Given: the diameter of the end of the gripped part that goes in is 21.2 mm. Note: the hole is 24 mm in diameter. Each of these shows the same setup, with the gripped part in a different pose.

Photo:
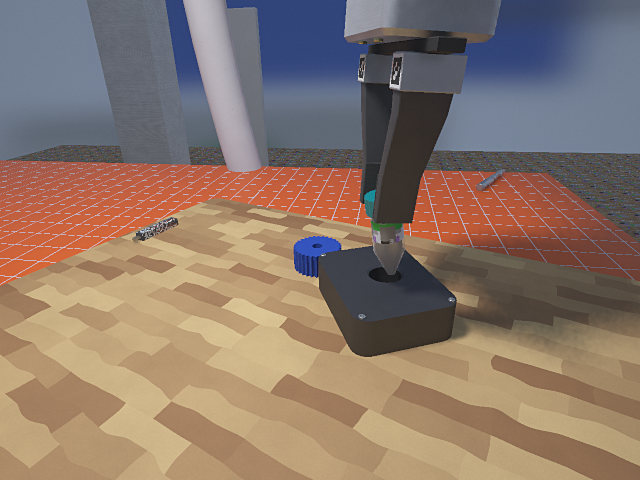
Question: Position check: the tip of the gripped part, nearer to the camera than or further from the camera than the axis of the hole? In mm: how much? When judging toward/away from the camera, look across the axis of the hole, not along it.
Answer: 11 mm nearer
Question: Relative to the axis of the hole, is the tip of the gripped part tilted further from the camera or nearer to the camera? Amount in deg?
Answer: 2° further
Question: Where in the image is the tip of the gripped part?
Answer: [391, 273]
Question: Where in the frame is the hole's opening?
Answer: [385, 273]
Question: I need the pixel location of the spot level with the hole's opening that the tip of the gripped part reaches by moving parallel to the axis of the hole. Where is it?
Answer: [390, 281]

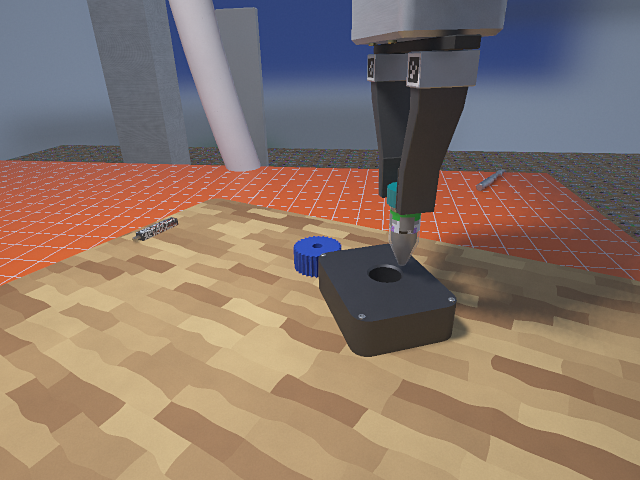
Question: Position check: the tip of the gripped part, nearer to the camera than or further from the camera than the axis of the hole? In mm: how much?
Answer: 3 mm further
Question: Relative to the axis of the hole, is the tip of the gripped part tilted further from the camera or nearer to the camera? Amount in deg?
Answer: 0°
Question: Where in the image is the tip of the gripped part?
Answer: [401, 264]
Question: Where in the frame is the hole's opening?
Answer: [385, 273]
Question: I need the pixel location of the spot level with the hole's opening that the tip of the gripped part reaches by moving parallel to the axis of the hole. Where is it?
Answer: [401, 272]

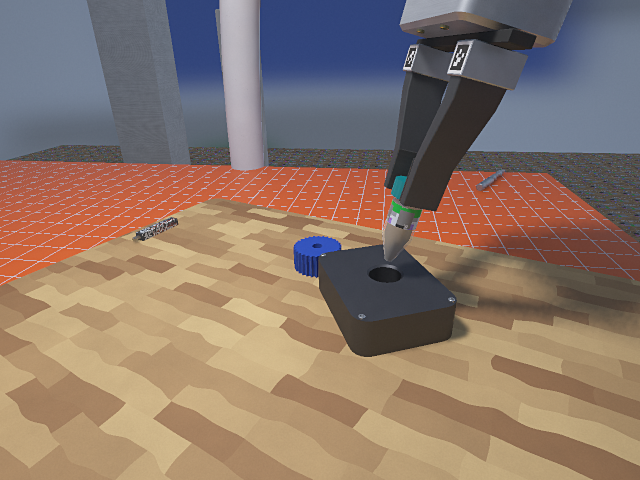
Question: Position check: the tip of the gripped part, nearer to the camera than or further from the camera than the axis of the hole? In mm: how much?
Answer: 3 mm nearer
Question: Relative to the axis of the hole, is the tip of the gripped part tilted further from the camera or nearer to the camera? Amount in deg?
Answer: 5° nearer
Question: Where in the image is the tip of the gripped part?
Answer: [388, 259]
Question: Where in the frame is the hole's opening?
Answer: [385, 273]
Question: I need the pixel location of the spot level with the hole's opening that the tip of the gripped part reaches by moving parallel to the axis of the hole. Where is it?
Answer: [387, 275]

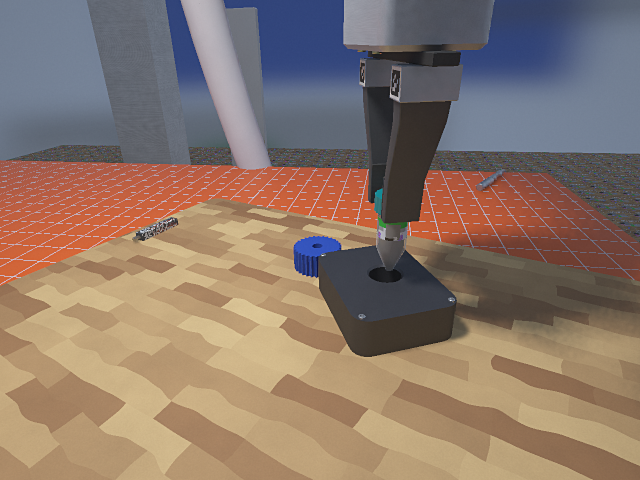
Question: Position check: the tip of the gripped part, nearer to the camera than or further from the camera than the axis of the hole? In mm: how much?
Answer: 1 mm further
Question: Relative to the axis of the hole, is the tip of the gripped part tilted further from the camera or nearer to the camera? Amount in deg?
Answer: 2° further
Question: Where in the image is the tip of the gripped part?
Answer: [388, 269]
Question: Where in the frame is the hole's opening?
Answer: [385, 273]
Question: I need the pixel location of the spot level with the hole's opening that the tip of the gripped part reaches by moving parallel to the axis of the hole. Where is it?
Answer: [388, 272]

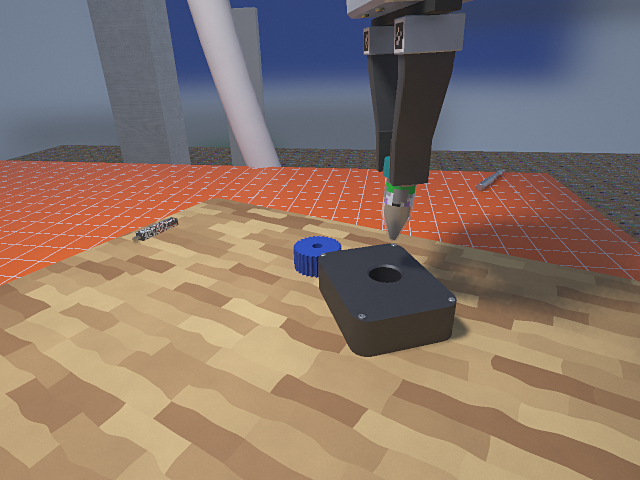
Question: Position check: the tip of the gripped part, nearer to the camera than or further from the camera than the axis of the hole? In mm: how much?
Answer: 9 mm further
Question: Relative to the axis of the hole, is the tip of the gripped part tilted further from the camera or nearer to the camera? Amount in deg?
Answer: 2° nearer
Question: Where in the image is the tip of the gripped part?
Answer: [392, 239]
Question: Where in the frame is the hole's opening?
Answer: [385, 273]
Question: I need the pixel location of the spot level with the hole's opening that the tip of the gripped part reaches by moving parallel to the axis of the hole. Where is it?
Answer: [390, 267]

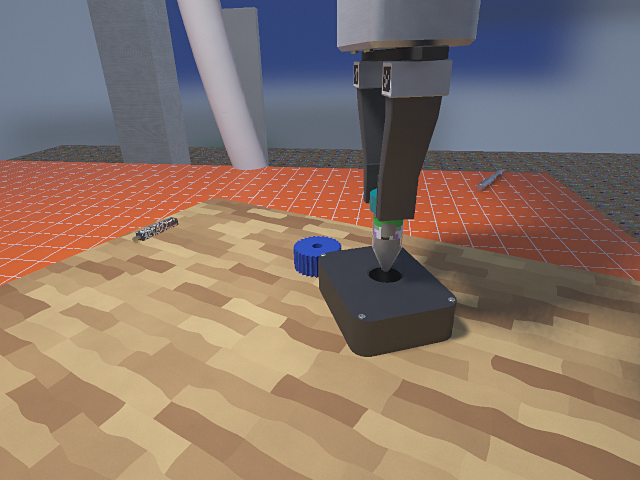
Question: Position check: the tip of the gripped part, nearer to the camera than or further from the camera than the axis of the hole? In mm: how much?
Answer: 0 mm
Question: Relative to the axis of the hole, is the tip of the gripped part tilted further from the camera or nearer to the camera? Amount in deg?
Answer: 0°
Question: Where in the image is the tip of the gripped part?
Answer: [385, 269]
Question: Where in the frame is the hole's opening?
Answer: [385, 273]
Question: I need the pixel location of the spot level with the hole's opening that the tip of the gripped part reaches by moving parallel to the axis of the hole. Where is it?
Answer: [385, 273]

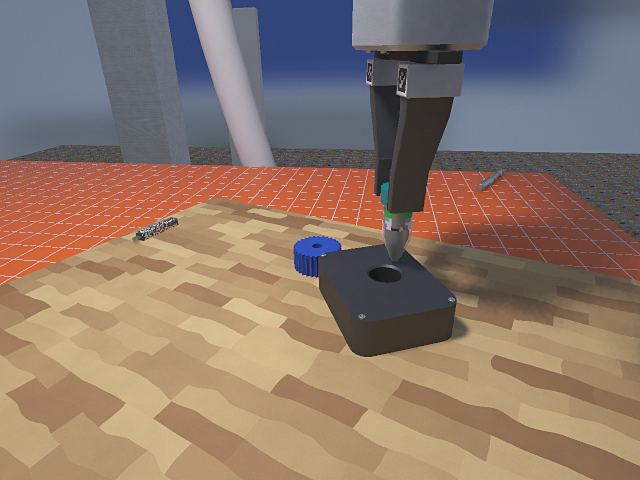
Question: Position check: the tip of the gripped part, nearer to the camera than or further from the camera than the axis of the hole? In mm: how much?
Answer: 17 mm further
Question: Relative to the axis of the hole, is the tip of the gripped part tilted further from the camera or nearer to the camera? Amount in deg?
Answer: 0°
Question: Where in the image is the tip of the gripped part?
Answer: [394, 260]
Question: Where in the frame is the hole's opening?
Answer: [385, 273]
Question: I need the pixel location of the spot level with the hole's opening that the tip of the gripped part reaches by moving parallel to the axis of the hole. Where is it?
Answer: [394, 262]
